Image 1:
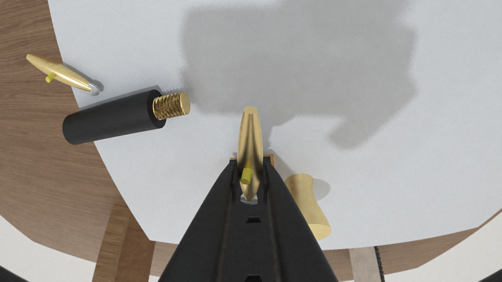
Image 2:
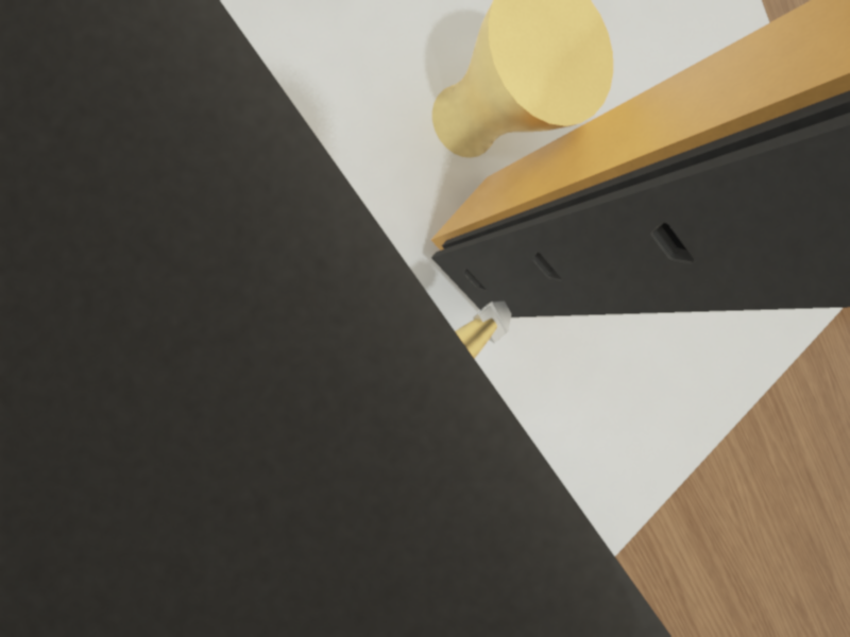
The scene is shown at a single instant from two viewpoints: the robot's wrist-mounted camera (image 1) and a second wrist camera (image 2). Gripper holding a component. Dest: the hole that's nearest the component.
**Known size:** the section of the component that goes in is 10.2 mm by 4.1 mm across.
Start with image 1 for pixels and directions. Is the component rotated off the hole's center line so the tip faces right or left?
Left
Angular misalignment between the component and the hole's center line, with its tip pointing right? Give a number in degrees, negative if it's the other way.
-9
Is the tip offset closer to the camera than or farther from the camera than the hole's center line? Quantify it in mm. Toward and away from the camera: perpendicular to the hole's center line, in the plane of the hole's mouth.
Farther, 5 mm
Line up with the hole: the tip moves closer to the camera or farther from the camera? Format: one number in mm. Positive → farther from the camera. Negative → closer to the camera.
-5
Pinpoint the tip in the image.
x=249, y=203
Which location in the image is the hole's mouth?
x=253, y=219
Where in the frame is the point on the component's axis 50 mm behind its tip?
x=250, y=149
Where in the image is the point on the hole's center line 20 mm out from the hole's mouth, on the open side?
x=248, y=205
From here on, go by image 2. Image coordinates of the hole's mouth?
x=545, y=267
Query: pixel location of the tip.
x=505, y=307
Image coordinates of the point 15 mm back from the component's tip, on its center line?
x=468, y=341
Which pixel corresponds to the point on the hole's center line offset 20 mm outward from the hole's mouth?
x=503, y=320
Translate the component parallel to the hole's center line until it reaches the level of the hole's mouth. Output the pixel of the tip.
x=535, y=269
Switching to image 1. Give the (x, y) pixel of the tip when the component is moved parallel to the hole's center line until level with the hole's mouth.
x=252, y=213
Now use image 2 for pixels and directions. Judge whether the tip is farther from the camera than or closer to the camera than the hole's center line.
Farther
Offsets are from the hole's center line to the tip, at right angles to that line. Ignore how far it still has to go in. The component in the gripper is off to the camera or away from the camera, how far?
Away from the camera, 4 mm.
